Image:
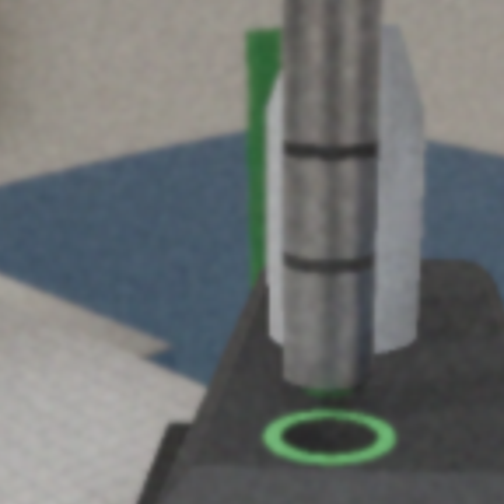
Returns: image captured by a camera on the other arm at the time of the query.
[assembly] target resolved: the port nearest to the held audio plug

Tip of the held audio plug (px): (328, 385)
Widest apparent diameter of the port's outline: 100 px
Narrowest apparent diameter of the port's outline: 39 px
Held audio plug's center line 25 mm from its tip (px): (332, 25)
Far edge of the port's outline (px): (329, 417)
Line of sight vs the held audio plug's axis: 69°
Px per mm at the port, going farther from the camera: 5.9
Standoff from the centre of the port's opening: 1.8 mm
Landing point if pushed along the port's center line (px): (327, 409)

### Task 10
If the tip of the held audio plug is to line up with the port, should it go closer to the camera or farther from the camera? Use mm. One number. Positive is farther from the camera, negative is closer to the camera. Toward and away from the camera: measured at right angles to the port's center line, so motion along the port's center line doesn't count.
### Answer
-4.8

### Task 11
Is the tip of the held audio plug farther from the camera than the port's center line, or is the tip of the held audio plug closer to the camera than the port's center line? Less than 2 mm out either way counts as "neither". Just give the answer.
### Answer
Farther

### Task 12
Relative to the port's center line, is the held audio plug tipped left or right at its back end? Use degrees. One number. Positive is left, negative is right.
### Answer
0

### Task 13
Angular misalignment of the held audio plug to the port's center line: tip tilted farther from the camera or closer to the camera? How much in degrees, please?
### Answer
Farther, 1°
